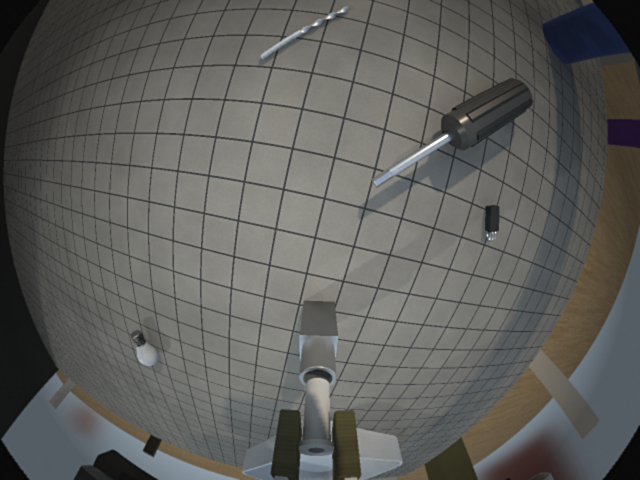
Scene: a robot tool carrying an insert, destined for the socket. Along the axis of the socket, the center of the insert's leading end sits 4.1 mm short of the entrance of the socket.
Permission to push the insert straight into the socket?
Yes. It's lined up and straight, so slide it straight in.
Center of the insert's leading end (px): (317, 384)
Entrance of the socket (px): (317, 378)
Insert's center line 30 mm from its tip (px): (316, 442)
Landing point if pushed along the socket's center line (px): (317, 378)
